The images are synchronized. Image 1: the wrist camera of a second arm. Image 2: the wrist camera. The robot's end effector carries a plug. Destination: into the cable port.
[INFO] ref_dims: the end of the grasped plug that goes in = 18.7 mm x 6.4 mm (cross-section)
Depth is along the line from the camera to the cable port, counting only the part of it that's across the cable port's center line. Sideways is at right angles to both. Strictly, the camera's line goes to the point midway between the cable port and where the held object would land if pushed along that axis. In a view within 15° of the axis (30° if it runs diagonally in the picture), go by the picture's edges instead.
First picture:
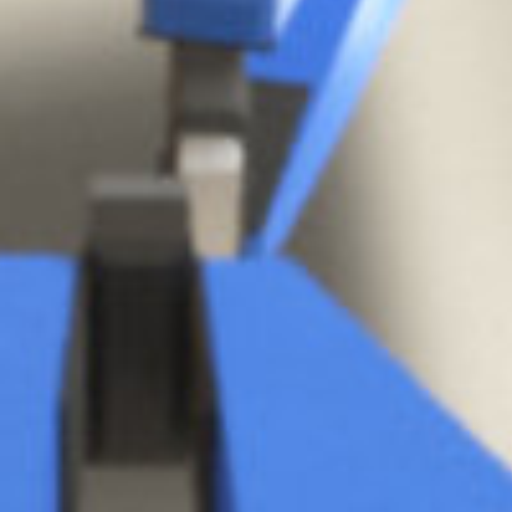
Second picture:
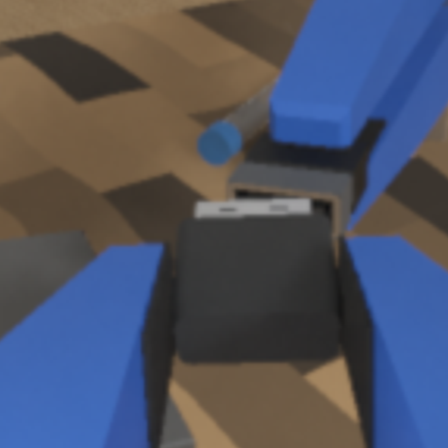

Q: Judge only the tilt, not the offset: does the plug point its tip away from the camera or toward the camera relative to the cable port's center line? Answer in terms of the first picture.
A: away
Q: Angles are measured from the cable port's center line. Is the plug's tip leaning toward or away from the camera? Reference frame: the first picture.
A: It's leaning away from the camera.
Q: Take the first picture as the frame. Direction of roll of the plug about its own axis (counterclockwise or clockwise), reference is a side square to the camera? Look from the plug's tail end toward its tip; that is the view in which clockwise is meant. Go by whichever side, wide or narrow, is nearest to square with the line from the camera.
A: counterclockwise
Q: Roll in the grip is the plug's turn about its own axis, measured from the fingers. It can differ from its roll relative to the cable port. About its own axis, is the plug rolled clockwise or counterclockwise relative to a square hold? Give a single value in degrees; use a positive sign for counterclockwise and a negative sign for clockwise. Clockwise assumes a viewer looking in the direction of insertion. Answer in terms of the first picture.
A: 0
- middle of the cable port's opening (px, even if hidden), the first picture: (140, 281)
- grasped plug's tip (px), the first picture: (208, 241)
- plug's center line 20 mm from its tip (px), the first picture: (204, 145)
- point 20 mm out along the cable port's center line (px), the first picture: (141, 229)
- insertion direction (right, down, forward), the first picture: [-0.03, 0.31, -0.95]
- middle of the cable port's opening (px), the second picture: (283, 210)
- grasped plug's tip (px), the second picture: (253, 216)
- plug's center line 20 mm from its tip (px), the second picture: (255, 280)
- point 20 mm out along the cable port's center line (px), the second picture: (249, 266)
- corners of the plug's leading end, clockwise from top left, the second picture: (196, 201), (309, 197), (309, 231), (198, 235)
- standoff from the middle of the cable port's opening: 16.1 mm
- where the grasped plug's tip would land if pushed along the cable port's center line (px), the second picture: (281, 174)
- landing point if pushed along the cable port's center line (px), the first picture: (212, 285)
